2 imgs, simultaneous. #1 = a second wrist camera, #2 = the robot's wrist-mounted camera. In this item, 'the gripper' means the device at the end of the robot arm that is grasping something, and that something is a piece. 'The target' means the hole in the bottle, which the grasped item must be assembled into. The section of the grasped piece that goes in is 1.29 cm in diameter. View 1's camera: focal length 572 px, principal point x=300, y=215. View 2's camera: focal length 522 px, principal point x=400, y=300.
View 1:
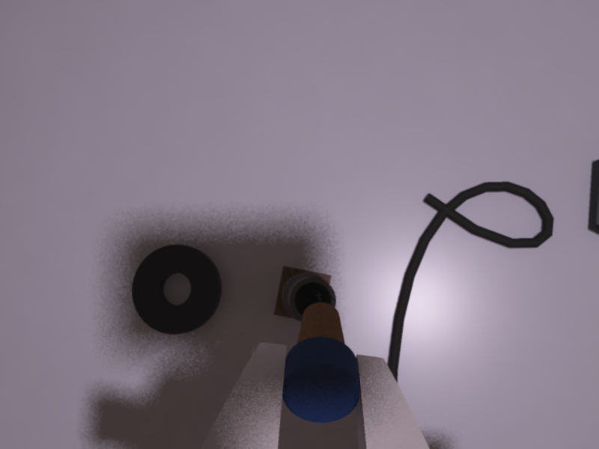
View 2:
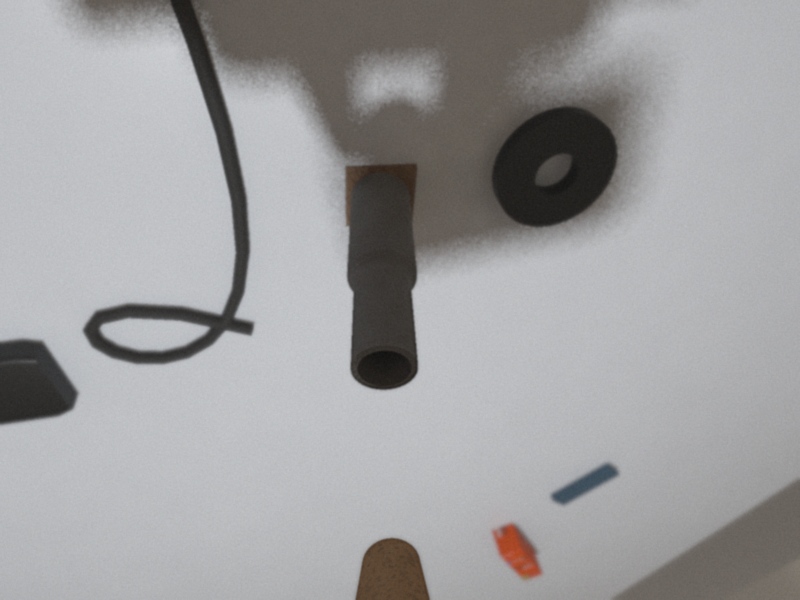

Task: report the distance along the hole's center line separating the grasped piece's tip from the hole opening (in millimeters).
46.7 mm
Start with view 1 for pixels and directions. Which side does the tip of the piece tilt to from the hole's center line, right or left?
right
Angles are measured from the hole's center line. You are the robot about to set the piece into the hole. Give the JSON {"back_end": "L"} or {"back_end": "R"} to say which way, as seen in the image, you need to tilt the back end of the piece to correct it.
{"back_end": "R"}
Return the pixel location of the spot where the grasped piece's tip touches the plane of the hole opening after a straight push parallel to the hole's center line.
x=310, y=309
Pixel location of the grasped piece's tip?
x=321, y=317
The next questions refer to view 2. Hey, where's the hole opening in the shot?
x=384, y=368
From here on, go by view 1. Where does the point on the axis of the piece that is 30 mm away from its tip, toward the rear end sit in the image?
x=320, y=394
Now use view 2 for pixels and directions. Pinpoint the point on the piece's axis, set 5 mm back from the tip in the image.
x=391, y=584
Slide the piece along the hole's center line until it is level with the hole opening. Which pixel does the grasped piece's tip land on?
x=385, y=360
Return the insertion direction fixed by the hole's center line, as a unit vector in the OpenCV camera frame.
[-0.04, -0.67, 0.74]
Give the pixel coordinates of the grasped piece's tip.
x=391, y=564
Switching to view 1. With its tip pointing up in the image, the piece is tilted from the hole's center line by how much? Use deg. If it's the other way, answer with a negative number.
32
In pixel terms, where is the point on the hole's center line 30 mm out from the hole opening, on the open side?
x=319, y=304
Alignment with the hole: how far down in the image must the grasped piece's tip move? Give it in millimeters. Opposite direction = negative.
-3.0
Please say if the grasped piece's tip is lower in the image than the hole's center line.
yes
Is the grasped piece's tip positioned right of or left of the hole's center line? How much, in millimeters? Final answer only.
left, 0.7 mm
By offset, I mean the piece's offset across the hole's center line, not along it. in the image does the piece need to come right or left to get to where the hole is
right
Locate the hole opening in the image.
x=313, y=300
